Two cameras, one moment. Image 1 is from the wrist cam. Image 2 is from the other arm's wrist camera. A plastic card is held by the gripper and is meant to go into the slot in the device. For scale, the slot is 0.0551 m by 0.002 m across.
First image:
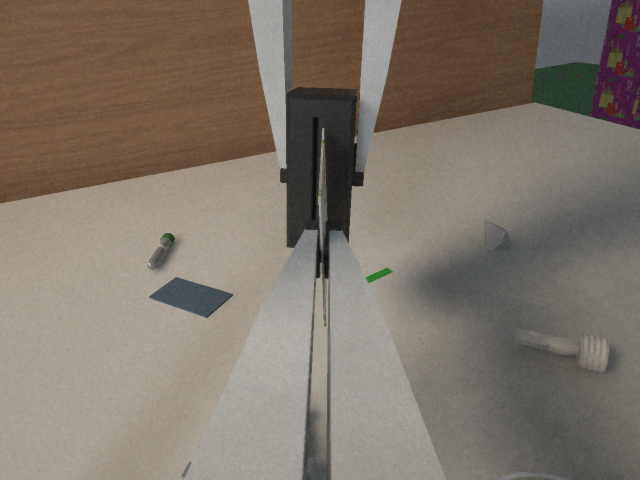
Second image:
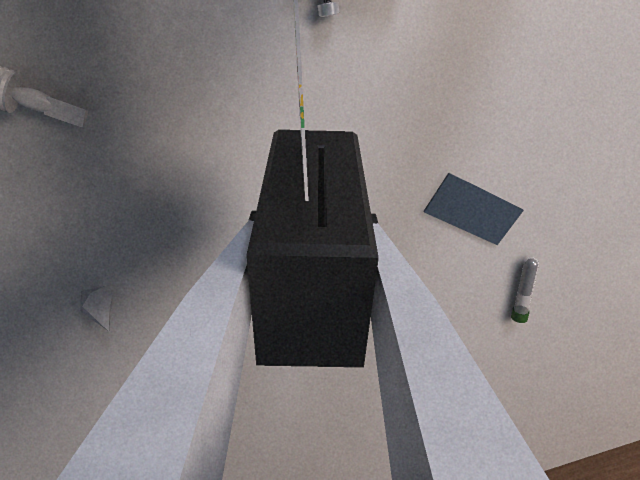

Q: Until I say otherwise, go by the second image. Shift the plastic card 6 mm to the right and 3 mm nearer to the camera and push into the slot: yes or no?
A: No. Swing the plastic card's rear end 4 deg to the right and 6 deg nearer to the camera, pivoting on its leading end. Roll it 3 deg clockwise, as seen from its rear end. Then make that move, and push it straight in.
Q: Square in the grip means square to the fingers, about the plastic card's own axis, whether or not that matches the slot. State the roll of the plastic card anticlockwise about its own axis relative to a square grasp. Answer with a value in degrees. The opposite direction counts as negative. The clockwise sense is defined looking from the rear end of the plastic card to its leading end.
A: 3
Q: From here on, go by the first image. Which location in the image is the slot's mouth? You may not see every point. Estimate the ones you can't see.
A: [314, 172]
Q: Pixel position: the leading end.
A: [325, 179]
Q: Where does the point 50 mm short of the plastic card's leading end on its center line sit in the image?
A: [323, 221]
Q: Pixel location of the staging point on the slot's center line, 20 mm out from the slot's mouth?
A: [310, 182]
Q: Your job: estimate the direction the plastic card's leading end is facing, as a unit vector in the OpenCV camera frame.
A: [0.02, -0.48, 0.88]
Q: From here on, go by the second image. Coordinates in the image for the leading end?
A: [304, 167]
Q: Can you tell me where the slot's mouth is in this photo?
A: [321, 179]
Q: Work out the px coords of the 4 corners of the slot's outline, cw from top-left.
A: [318, 146], [323, 146], [324, 224], [317, 224]
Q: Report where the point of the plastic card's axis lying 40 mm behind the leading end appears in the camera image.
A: [297, 38]
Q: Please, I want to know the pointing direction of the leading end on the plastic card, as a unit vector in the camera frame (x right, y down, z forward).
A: [0.03, 0.86, 0.50]
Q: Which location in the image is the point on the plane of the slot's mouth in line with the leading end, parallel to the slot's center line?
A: [304, 175]
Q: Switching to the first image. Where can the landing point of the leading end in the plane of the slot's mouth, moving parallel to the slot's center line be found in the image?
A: [325, 178]
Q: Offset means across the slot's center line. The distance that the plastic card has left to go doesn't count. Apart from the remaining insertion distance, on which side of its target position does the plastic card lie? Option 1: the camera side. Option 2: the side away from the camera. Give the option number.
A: 2
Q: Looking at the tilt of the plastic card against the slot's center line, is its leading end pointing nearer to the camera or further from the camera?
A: nearer
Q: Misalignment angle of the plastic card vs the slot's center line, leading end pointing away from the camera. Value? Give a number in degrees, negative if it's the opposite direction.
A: -5
